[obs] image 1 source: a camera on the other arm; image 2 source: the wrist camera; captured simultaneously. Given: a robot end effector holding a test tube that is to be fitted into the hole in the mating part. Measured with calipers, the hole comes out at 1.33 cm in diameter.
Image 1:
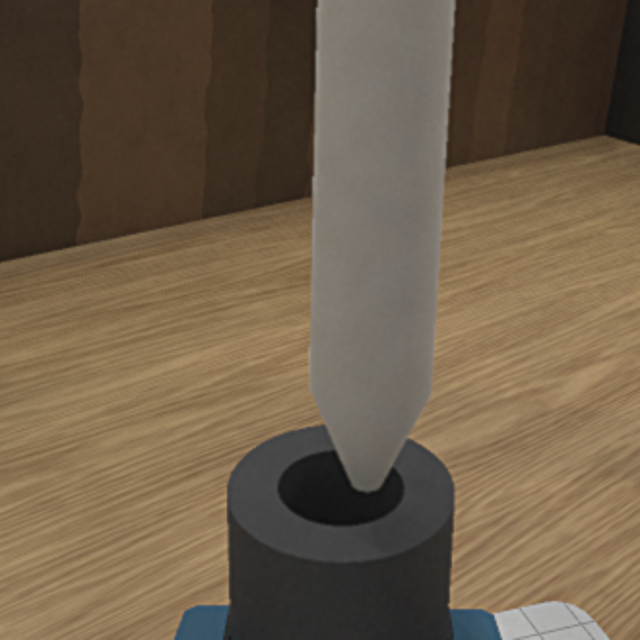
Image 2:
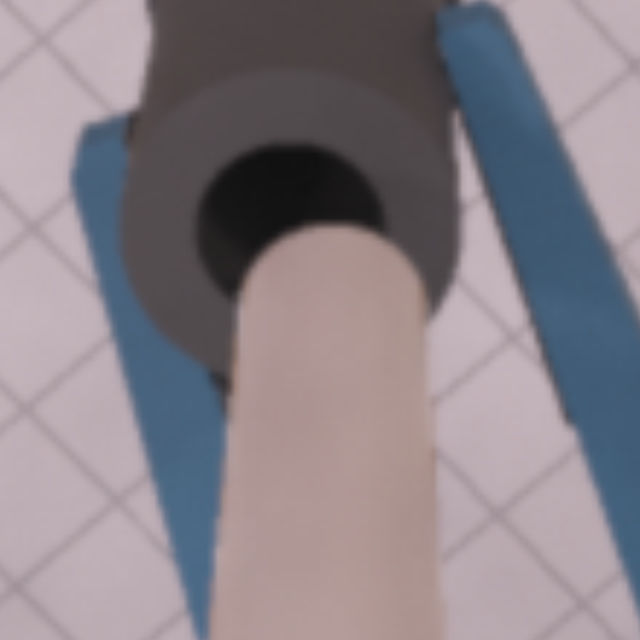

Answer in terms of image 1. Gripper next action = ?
Tilt the test tube's rear end 2 deg toward the camera, pivoting on its leading end. Move the test tube 3 mm left and 2 mm away from the camera. Then guide it straight in.
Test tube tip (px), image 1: (366, 482)
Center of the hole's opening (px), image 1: (341, 486)
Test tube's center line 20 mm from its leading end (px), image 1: (373, 300)
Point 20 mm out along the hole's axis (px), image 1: (343, 311)
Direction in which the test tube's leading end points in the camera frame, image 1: [-0.03, 0.96, 0.27]
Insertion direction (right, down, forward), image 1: [-0.02, 0.95, 0.31]
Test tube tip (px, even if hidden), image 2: (334, 253)
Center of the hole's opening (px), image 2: (290, 231)
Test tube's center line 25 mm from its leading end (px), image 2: (331, 405)
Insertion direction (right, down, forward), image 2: [0.00, -0.28, 0.96]
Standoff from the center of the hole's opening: 2 mm
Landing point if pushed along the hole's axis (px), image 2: (334, 243)
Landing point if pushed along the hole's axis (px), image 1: (366, 496)

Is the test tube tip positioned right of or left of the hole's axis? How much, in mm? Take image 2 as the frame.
3 mm right

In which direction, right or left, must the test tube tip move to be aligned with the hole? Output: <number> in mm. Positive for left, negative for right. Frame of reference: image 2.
+3

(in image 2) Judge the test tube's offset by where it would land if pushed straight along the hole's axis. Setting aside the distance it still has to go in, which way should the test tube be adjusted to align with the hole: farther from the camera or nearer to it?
Nearer

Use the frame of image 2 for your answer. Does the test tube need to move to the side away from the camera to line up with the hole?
No

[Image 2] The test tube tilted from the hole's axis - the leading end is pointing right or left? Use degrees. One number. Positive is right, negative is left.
0
